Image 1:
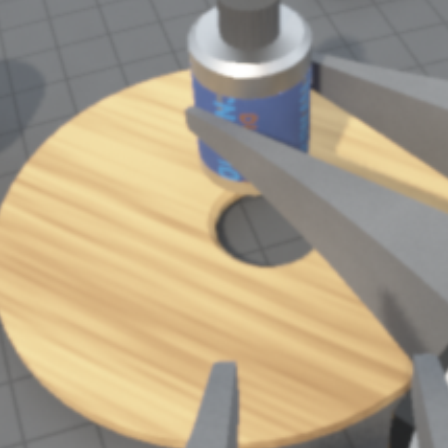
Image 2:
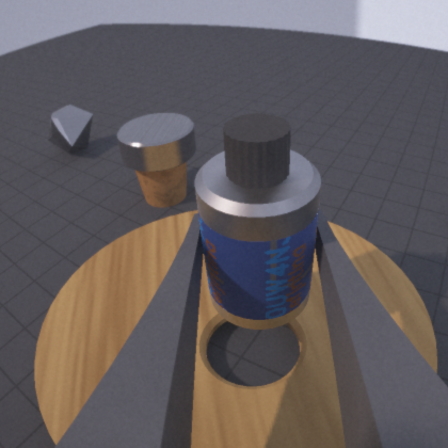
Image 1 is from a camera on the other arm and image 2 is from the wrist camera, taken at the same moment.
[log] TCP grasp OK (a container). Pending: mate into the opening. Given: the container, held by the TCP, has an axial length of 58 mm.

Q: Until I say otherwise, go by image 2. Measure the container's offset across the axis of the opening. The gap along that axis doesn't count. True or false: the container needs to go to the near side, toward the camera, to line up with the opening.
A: True
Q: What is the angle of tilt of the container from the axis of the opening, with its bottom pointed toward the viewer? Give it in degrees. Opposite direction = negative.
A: -1
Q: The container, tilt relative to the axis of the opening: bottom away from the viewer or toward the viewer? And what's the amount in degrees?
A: away, 1°
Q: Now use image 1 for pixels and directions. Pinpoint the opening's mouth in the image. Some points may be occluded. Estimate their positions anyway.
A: (269, 219)
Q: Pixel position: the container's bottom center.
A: (254, 159)
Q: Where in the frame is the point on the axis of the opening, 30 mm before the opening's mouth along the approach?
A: (265, 145)
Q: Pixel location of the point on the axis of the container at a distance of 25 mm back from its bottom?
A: (251, 93)
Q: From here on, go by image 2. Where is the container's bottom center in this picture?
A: (259, 293)
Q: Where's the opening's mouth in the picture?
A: (252, 342)
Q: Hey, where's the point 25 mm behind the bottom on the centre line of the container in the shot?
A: (258, 235)
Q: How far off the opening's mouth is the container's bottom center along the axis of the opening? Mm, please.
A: 18.1 mm
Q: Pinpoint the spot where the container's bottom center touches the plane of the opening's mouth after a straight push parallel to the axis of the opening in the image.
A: (260, 326)
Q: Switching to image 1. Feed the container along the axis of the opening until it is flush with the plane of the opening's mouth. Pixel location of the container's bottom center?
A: (257, 202)
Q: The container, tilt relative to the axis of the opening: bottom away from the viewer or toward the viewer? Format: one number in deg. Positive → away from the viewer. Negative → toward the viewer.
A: 1
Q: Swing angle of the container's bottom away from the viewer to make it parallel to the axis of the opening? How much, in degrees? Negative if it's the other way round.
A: -1
